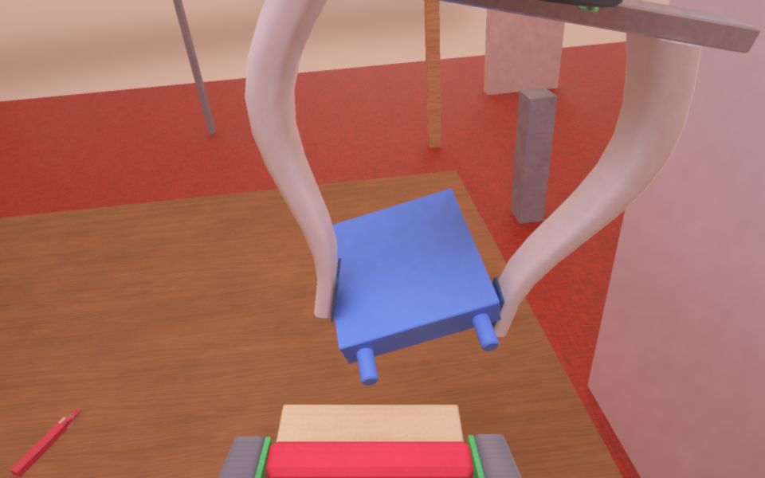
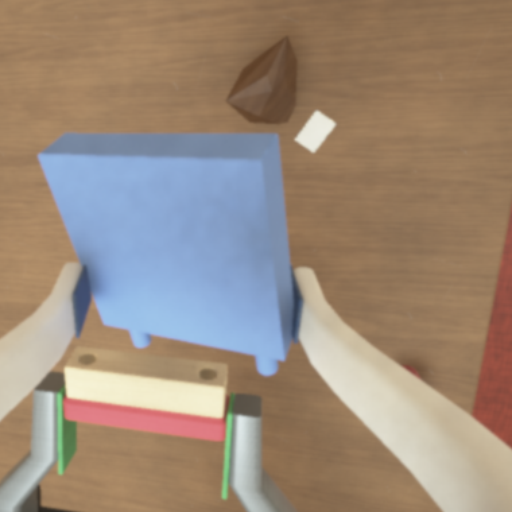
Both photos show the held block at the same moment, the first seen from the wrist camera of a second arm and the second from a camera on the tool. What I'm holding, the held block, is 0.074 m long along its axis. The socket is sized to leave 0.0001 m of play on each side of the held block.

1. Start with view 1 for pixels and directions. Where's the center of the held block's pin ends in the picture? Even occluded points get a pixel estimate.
(430,364)
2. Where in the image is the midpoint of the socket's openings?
(370,416)
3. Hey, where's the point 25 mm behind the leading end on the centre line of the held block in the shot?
(413,305)
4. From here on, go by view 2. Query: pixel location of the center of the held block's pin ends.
(201,354)
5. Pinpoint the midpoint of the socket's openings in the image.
(146,365)
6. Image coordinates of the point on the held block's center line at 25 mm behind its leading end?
(187,296)
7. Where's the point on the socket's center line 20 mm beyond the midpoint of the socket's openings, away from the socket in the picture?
(145,317)
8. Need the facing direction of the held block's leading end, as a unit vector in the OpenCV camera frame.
[0.20, 0.79, 0.58]
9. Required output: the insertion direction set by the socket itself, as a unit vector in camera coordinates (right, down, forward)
[-0.01, 0.90, 0.43]
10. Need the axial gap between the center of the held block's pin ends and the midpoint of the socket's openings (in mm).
14
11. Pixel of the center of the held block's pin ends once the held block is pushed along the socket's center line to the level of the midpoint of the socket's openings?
(200,389)
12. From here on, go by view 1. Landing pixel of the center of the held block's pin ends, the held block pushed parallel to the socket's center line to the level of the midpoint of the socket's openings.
(434,399)
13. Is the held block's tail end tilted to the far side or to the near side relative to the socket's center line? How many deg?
13° to the near side
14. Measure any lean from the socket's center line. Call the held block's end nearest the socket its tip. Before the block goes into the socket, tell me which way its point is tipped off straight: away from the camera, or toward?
Away
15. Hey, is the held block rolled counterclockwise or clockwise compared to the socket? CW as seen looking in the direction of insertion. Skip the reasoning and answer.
Clockwise
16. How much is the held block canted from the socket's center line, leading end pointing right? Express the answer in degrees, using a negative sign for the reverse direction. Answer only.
+9
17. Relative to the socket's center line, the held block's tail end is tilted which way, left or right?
Left
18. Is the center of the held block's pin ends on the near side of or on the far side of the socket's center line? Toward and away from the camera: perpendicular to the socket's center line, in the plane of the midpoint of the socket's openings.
Near side
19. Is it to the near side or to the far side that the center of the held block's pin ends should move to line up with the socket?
Far side
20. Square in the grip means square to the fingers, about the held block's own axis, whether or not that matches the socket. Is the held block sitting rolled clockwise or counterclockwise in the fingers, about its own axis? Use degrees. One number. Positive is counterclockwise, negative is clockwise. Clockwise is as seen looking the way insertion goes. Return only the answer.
-23
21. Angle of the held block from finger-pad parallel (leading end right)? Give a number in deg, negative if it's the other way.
+12
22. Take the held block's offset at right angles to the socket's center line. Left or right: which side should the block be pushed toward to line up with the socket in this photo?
left
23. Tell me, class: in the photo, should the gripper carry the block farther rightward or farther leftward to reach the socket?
It should carry it farther leftward.
